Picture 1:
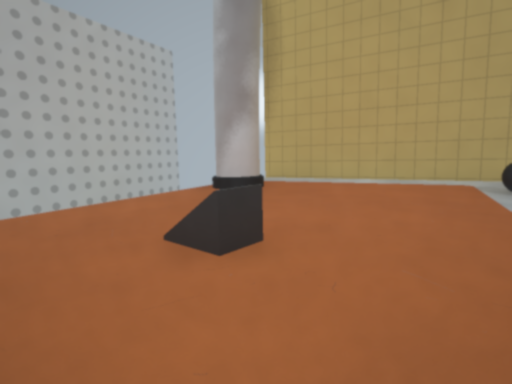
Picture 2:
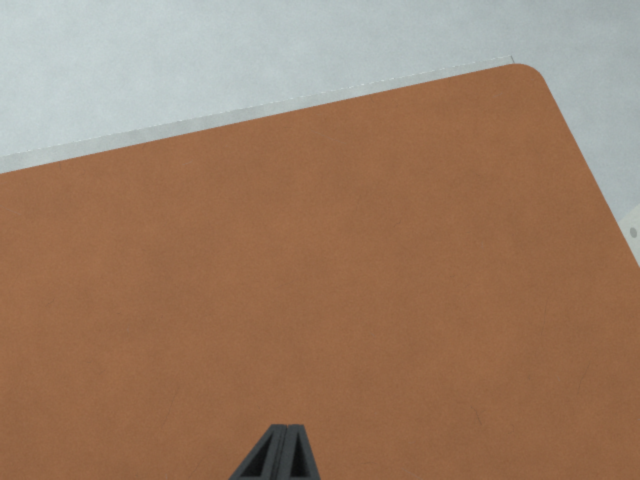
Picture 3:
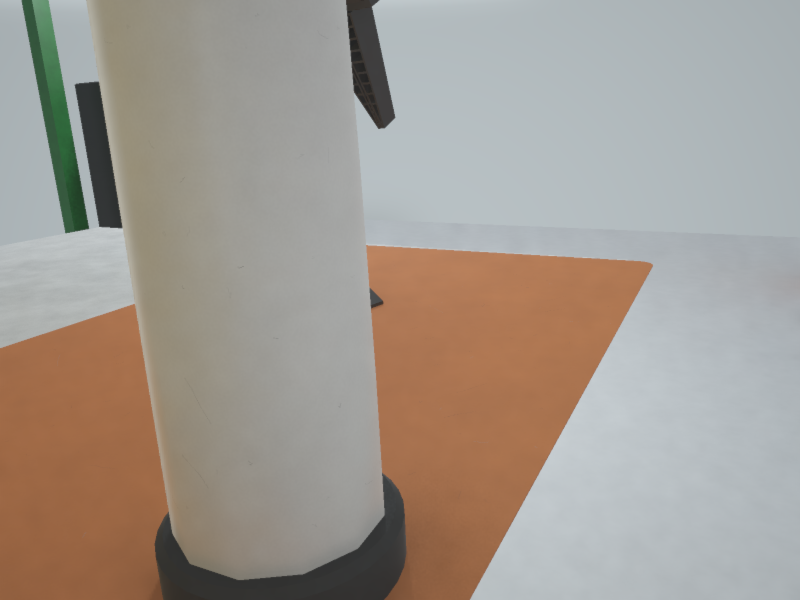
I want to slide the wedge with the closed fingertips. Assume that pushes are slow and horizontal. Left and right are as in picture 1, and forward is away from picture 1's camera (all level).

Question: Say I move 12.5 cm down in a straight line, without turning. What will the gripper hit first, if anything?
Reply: Nothing
